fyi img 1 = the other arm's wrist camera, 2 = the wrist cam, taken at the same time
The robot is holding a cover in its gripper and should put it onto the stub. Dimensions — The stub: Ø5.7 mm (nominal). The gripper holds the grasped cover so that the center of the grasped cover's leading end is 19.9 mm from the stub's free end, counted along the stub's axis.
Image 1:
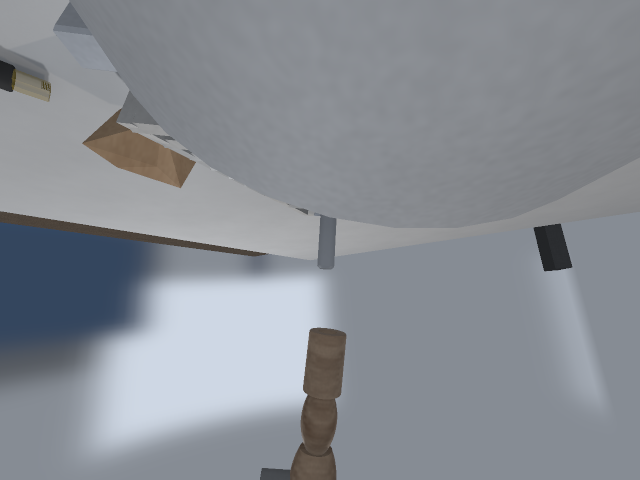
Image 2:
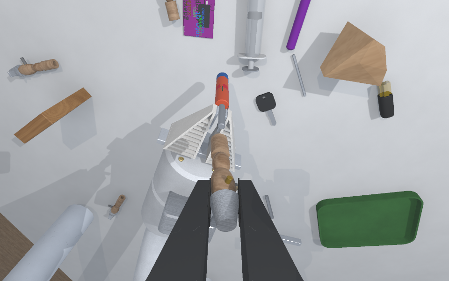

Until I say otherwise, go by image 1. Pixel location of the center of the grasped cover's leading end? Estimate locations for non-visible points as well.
(328, 331)
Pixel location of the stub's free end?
(325, 268)
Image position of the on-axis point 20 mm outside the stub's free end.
(322, 331)
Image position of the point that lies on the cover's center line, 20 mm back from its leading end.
(321, 398)
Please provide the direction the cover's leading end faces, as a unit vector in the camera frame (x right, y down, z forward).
[0.11, -0.98, 0.15]
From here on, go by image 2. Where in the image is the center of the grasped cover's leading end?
(219, 140)
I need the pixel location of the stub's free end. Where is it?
(221, 126)
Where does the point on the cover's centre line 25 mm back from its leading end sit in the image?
(221, 162)
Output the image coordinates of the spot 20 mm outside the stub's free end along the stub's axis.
(221, 142)
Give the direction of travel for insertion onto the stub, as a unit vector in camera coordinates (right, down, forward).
[0.00, -0.59, 0.81]
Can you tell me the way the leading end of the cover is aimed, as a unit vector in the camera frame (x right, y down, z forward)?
[-0.07, -0.56, 0.83]
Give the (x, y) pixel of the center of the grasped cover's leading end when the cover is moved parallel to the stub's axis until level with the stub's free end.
(219, 125)
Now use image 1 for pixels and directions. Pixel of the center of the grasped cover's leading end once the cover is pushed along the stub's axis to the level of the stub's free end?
(331, 269)
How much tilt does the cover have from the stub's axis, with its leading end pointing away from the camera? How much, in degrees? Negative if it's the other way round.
-3
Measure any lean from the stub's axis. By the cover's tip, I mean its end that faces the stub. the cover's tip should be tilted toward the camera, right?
no
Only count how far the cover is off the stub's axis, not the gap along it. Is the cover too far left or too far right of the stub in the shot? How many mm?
Right, 2 mm
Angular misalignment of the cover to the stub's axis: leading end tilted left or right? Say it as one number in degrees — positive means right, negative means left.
3
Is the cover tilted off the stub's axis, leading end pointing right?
yes
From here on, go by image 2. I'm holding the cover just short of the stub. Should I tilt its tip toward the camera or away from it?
Toward the camera.
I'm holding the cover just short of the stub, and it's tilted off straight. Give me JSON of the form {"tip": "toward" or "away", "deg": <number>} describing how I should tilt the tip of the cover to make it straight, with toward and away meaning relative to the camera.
{"tip": "toward", "deg": 3}
